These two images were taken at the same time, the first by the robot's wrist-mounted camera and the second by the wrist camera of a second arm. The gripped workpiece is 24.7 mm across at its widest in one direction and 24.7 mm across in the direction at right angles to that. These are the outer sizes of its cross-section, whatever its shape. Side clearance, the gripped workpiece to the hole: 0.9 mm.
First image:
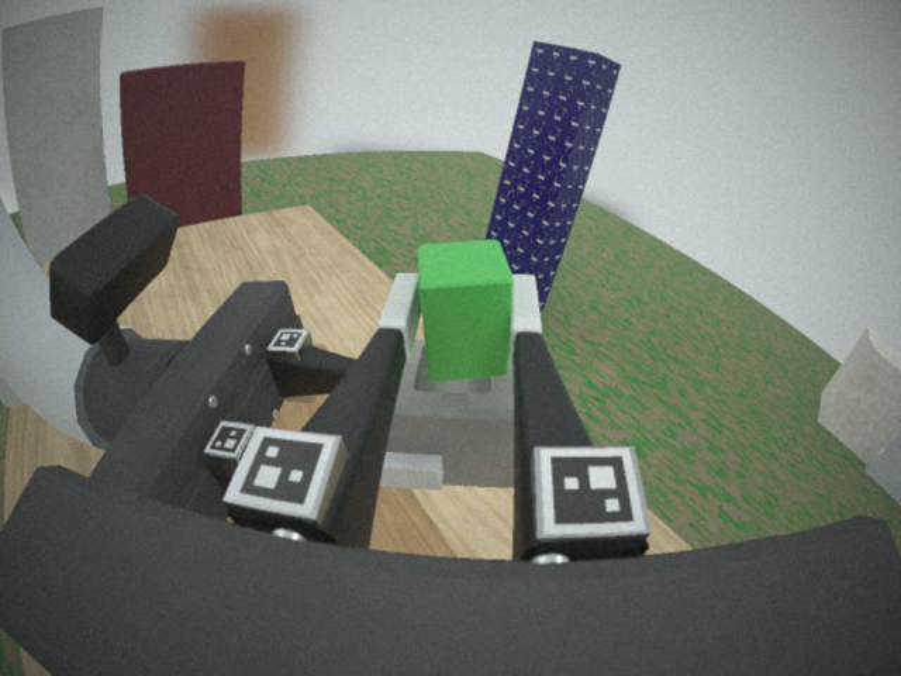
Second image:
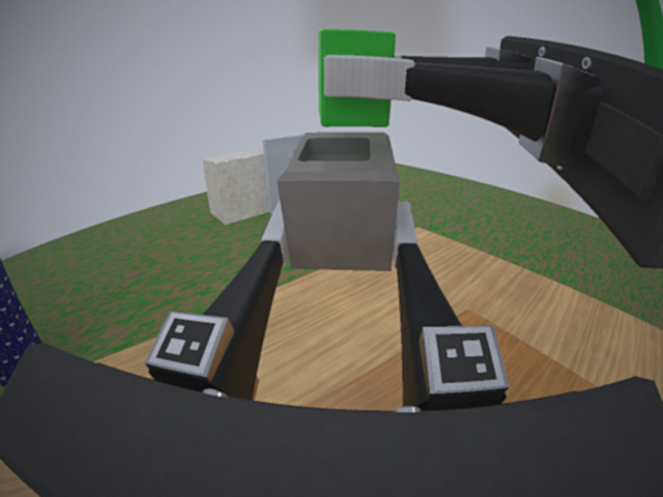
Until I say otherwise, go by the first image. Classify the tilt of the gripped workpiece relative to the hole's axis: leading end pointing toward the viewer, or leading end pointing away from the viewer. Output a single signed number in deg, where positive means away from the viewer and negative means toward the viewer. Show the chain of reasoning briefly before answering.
If it were straight, the gripped workpiece would be seen about 51° from end-on
It's seen about 48° from end-on
Its rear end leans 51 - 48 = 3° toward the viewer, so its leading end points away from the viewer
=> 3
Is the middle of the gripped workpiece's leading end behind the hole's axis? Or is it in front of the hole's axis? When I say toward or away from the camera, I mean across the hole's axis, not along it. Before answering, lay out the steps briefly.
The first image: leading end at (465, 353), hole at (454, 366)
The second image: leading end at (351, 118), hole at (335, 148)
Let g be the gap along the axis, d the offset away from the first image's camera, and s the offset to the right in the first image
s ≈ 3.6 mm
In the first image it looks 4.2 mm out along the axis: 0.76 g + 0.65 d - 0.01 s = 4.2
In the second image it looks 6.5 mm across the axis (right is positive): -1.0 d = 6.5
Solving: g = 11.1 mm, d = -6.5 mm
=> in front
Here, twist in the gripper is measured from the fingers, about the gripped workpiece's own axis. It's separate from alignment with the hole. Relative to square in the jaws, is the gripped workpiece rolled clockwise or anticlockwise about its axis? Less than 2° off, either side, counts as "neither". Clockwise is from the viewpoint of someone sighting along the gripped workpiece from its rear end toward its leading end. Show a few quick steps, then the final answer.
Across its leading end, its midline runs from (429, 356) to (500, 350)
Square in the fingers, that would run from (429, 352) to (500, 354)
So it's rolled about 10° anticlockwise
=> anticlockwise
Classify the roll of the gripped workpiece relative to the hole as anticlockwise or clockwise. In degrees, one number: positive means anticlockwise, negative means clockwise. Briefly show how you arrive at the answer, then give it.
Across its leading end, its midline runs from (429, 356) to (500, 350)
Matched to the hole, that would run from (429, 352) to (500, 354)
So it's rolled about 10° anticlockwise
=> 10
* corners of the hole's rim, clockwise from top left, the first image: (423, 343), (492, 345), (491, 394), (411, 390)
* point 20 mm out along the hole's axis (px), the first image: (453, 320)
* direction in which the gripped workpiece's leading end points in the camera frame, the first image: [0.03, 0.78, 0.63]
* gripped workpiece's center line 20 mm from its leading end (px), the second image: (353, 68)
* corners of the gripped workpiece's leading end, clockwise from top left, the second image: (319, 111), (374, 111), (387, 127), (322, 127)
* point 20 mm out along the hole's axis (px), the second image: (333, 98)
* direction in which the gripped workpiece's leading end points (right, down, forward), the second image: [-0.01, 0.78, 0.63]
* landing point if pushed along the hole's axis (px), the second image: (351, 144)
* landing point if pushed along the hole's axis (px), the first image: (465, 378)
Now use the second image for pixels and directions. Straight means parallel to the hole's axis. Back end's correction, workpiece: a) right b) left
b
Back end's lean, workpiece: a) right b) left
a
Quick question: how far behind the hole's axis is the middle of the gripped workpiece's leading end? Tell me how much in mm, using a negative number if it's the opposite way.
3.7
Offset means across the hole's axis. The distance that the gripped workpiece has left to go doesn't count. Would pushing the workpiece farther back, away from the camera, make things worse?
Yes
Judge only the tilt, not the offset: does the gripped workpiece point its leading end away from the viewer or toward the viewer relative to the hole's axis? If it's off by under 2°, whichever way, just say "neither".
neither
